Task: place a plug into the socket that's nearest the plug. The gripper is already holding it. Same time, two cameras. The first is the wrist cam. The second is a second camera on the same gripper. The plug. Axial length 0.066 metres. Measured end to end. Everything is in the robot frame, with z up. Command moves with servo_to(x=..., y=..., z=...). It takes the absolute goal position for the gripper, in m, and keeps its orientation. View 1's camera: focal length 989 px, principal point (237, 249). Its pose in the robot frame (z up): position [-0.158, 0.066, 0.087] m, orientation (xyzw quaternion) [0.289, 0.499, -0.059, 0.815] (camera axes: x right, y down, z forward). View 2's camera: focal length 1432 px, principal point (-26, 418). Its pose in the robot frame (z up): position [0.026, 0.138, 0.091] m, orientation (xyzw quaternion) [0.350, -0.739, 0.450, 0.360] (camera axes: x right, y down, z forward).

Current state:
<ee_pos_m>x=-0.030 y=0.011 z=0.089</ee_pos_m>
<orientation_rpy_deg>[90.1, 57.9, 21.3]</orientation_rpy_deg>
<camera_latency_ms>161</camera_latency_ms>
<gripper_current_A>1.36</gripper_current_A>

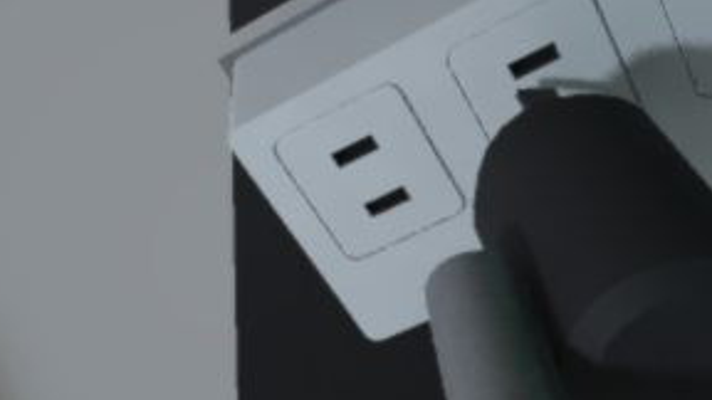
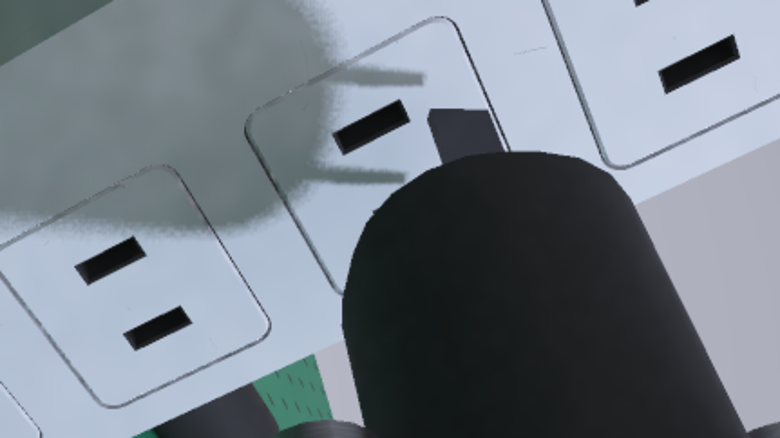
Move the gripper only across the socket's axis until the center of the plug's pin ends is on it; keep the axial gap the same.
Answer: servo_to(x=-0.031, y=0.010, z=0.084)
